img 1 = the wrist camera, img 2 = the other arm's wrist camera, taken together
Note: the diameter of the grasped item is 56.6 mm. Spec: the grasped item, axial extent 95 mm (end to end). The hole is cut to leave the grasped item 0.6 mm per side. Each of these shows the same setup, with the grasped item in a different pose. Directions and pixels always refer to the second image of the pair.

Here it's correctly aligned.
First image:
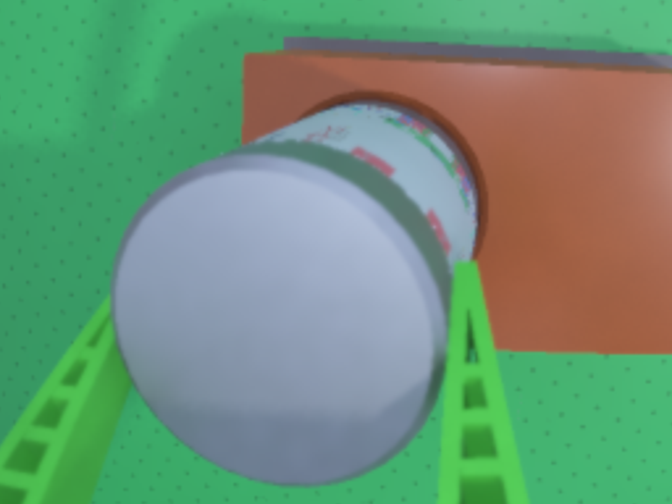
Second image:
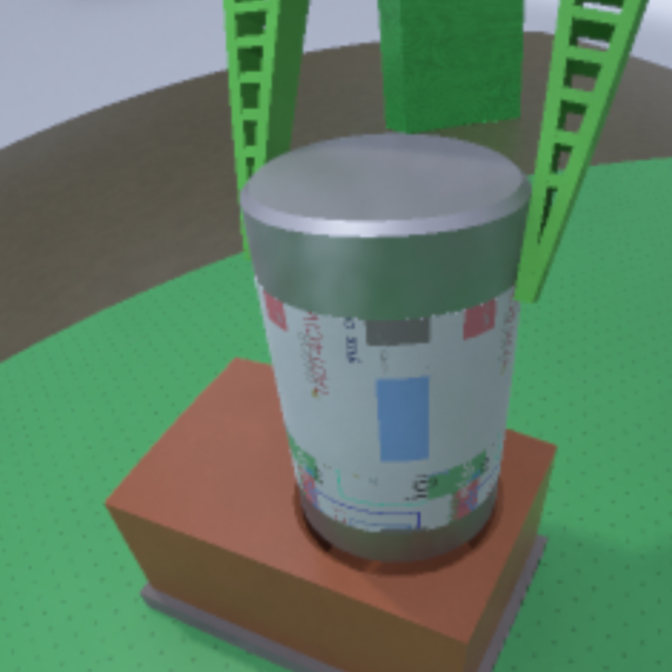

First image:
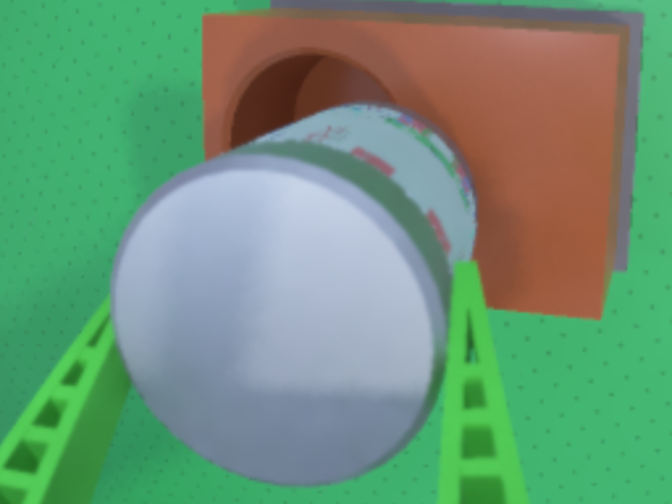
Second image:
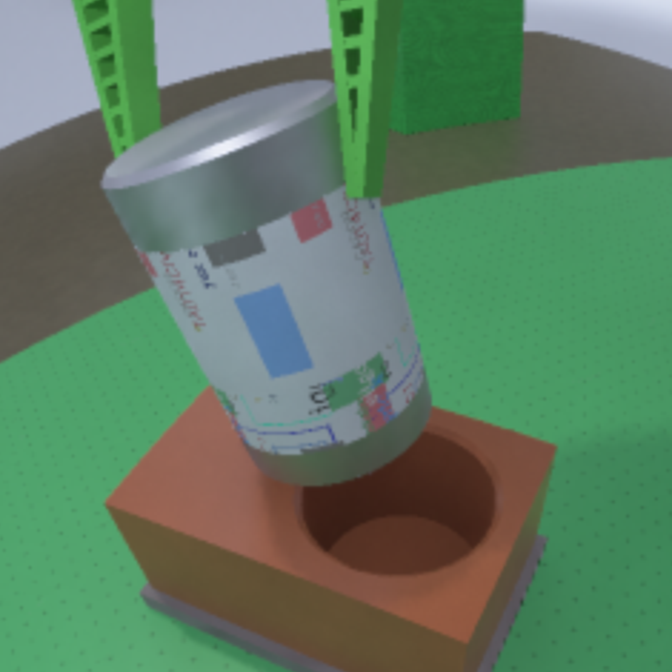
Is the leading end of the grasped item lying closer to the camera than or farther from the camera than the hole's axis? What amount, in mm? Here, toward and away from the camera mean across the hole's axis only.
farther, 19.4 mm
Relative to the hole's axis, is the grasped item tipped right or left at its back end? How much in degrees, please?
left, 11°
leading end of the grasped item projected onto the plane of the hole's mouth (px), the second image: [342, 448]

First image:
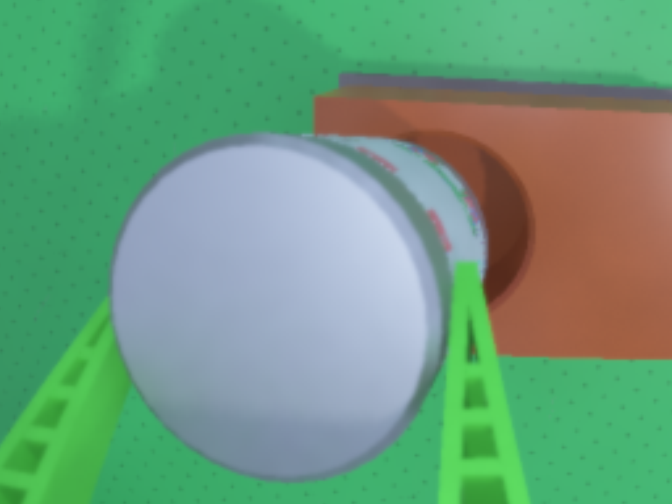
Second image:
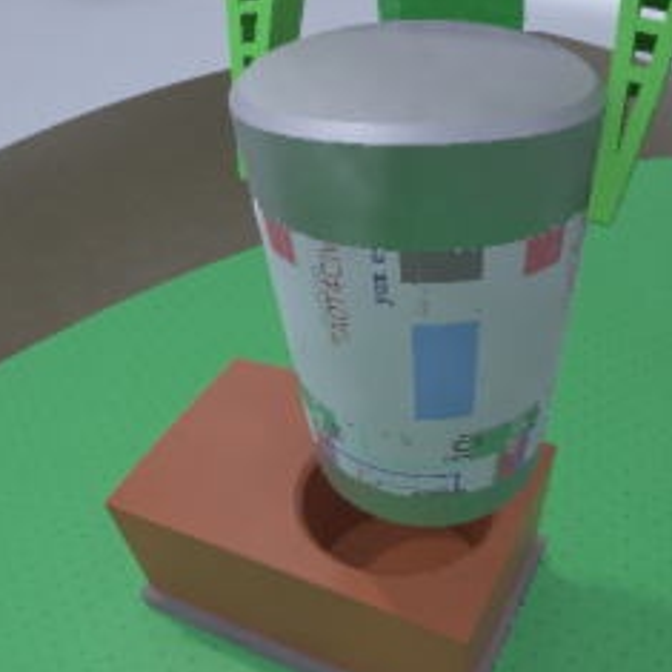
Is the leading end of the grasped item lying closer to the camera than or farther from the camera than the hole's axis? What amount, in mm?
closer, 7.0 mm
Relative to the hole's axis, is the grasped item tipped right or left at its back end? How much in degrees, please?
left, 1°
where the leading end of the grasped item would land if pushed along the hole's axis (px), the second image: [426, 508]

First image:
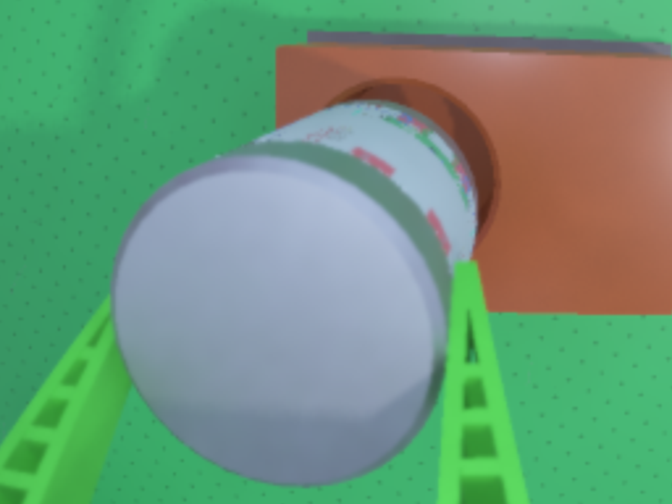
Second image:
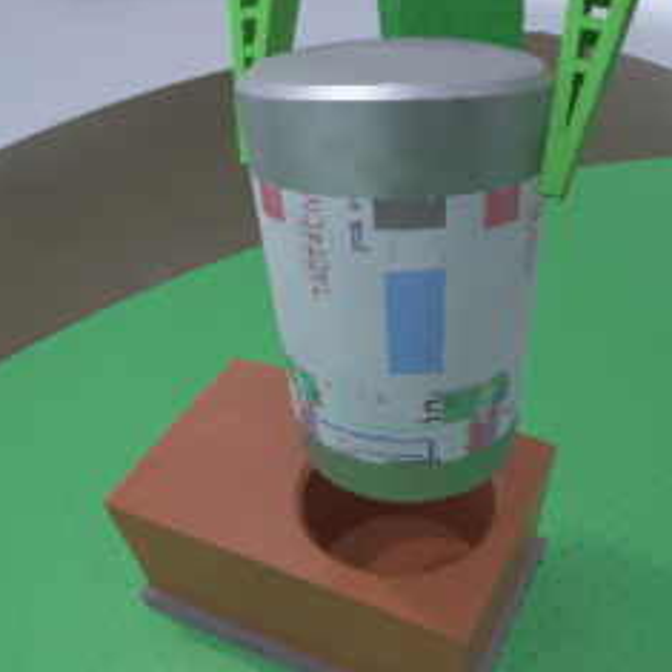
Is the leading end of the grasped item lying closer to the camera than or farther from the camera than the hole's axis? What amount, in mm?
farther, 0.3 mm
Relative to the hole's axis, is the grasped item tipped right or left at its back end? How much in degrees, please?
0°
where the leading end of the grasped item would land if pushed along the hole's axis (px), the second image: [408, 489]

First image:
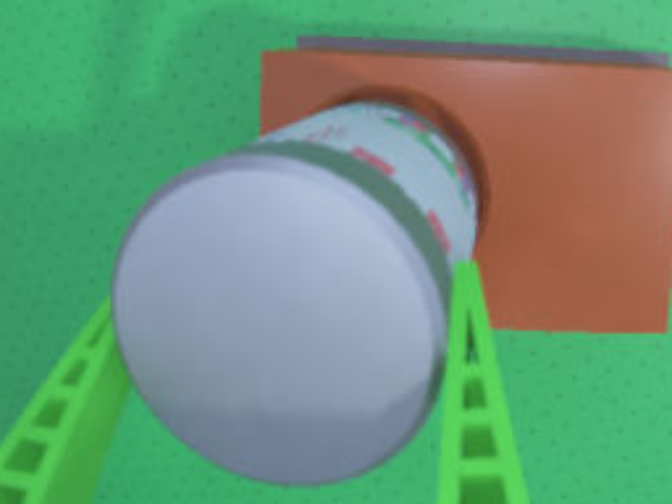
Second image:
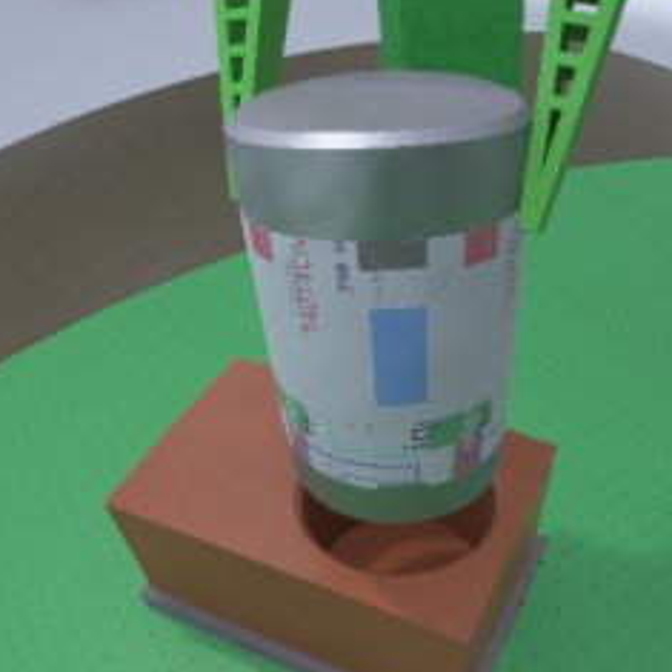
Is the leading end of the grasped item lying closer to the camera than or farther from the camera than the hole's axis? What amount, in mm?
farther, 0.3 mm
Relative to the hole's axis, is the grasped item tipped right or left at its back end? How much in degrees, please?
0°
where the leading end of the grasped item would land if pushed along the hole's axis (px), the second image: [398, 489]
